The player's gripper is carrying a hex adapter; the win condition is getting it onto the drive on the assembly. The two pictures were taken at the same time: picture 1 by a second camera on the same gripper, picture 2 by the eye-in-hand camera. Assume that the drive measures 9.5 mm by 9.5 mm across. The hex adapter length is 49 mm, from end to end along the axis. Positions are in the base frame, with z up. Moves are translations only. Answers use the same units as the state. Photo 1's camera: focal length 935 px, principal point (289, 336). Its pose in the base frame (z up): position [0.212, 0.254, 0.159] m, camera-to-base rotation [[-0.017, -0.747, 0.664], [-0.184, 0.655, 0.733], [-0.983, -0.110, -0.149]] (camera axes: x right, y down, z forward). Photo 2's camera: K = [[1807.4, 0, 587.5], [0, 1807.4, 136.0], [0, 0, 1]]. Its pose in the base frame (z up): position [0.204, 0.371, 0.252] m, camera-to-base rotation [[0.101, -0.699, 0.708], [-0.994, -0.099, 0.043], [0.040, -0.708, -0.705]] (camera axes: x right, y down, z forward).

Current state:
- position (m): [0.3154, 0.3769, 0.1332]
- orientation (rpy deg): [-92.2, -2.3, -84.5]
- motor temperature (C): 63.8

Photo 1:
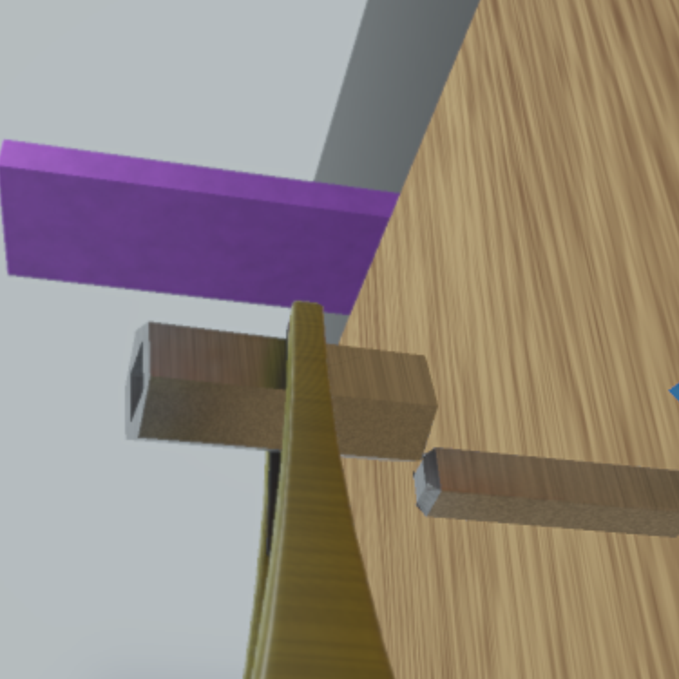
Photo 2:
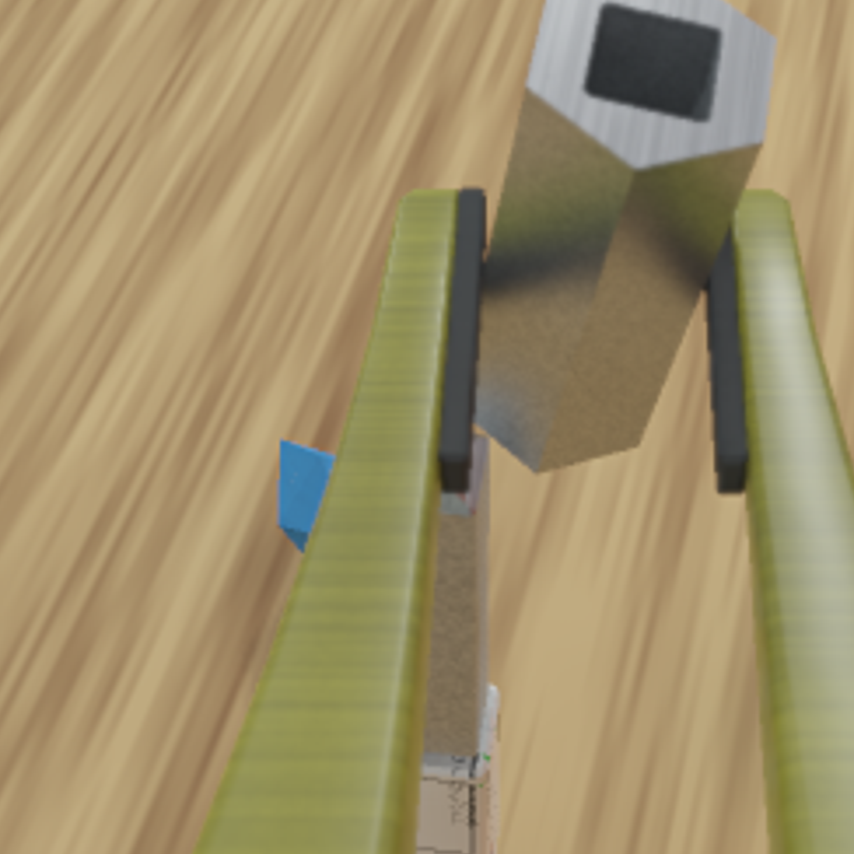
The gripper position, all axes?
[0.3154, 0.3769, 0.1332]
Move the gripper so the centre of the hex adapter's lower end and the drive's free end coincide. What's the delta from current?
[-0.0076, 0.0106, -0.0040]
